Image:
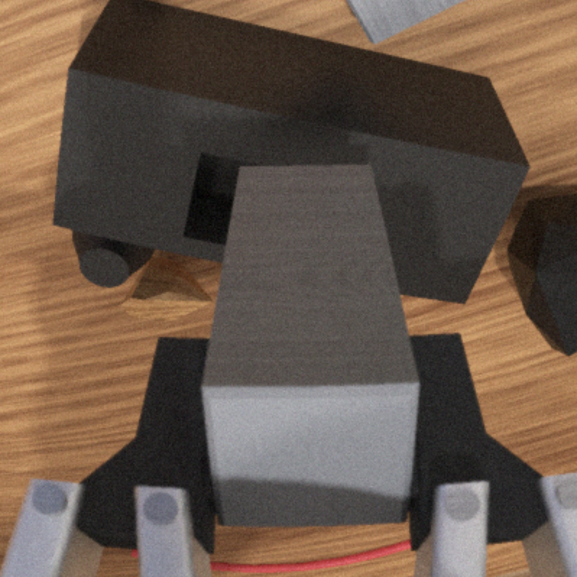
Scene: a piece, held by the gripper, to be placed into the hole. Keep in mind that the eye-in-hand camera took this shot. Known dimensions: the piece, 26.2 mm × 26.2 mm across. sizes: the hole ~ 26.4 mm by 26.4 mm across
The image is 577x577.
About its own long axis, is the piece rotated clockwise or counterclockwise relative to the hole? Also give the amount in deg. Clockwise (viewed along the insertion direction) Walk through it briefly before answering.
Across its tip, its midline runs from (247, 222) to (364, 220)
Matched to the hole, that would run from (249, 209) to (362, 233)
So it's rolled about 15° counterclockwise
Final answer: Counterclockwise, 15°
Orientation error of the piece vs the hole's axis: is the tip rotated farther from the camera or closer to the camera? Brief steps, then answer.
If it were straight, the piece would be seen about 38° from end-on
It's seen about 27° from end-on
Its back end leans 38 - 27 = 11° closer to the camera, so its tip points farther from the camera
Final answer: Farther
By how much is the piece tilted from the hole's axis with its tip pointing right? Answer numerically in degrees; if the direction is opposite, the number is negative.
0
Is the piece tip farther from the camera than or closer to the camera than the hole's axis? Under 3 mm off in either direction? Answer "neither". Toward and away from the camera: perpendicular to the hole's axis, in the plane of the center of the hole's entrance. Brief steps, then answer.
Tip at (306, 221), hole at (243, 207)
Gap along the axis ≈ 26.3 mm
Pushed straight in, it lands at (305, 153)
Its miss has a component of 56.6 px closer to the camera
Scale that way ≈ 3.4 px/mm
Offset = 56.6 / 3.4 = 16.6 mm
Final answer: Closer
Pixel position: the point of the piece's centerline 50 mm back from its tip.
(309, 369)
